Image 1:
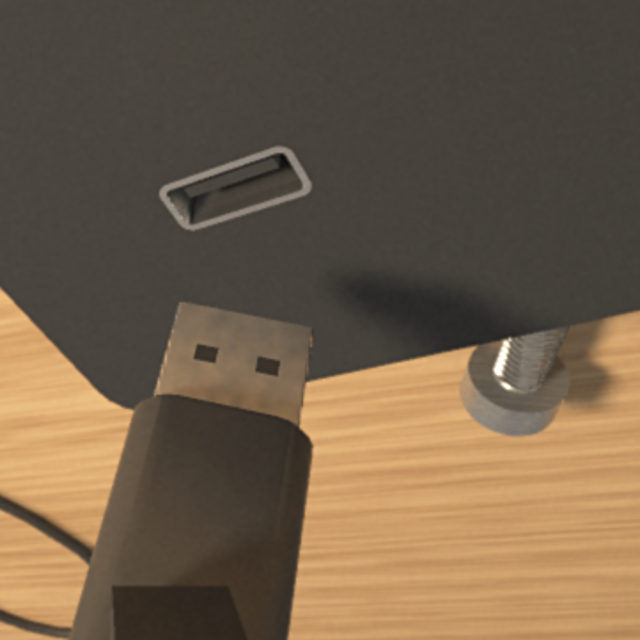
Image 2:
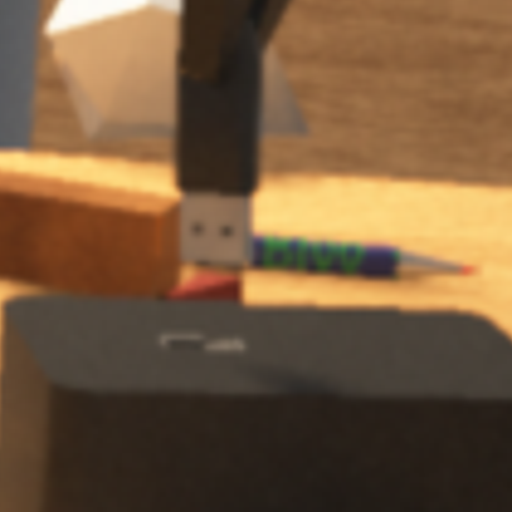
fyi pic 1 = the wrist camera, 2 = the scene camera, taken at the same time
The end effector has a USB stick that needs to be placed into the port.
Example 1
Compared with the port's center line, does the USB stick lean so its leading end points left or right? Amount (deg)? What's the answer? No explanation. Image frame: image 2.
right, 4°
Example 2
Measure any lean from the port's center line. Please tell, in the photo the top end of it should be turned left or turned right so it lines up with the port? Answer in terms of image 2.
right
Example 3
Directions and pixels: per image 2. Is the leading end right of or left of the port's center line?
right
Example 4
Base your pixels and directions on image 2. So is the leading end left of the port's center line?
no
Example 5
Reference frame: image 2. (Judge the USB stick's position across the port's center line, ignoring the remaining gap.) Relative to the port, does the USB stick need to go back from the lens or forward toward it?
Back from the lens, 3 mm.
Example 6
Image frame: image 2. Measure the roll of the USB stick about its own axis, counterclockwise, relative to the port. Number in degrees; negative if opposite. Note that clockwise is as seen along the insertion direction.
-33
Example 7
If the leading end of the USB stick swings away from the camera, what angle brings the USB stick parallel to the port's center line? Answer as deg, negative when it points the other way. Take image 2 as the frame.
5
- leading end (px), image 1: (243, 329)
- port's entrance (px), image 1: (233, 190)
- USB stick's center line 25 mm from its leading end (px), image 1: (192, 570)
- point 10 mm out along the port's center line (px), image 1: (226, 265)
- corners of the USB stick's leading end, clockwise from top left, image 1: (180, 299), (314, 326), (305, 359), (175, 332)
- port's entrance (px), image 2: (202, 343)
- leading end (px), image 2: (216, 262)
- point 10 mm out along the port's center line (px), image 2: (206, 287)
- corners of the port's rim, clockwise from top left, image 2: (162, 338), (234, 340), (241, 348), (169, 346)
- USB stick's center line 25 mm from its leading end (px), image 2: (218, 116)
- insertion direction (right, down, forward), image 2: [-0.12, 0.96, 0.26]
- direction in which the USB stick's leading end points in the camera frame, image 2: [-0.04, 0.98, 0.18]
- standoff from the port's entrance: 15 mm
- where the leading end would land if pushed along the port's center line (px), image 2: (209, 348)
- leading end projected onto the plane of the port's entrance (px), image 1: (253, 210)
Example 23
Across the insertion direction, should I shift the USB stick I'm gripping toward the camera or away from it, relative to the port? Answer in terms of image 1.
I should shift it toward the camera.
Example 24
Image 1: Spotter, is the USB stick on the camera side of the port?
No
